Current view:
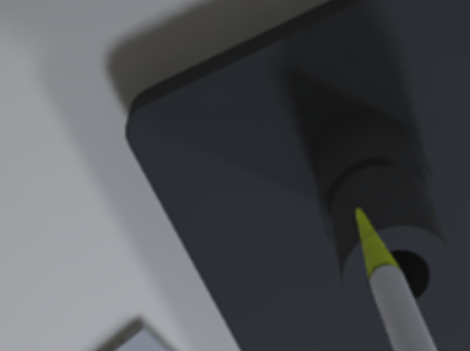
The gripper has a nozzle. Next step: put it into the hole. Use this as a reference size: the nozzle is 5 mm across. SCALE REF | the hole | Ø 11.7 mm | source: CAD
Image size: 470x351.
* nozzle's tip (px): [358, 211]
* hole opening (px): [398, 277]
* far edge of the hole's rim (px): [405, 304]
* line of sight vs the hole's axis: 27°
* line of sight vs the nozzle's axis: 21°
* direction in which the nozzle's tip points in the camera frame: [0.00, -0.45, 0.89]
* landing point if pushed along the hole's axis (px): [353, 188]
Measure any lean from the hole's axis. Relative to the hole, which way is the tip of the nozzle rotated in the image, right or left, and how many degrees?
Left, 3 degrees
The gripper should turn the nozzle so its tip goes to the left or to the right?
So the tip goes to the right.
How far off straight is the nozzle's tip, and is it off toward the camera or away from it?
3°, away from the camera
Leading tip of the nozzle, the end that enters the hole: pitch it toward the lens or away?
Toward the lens
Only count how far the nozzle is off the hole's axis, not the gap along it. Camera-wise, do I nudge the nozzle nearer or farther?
farther
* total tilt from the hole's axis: 4°
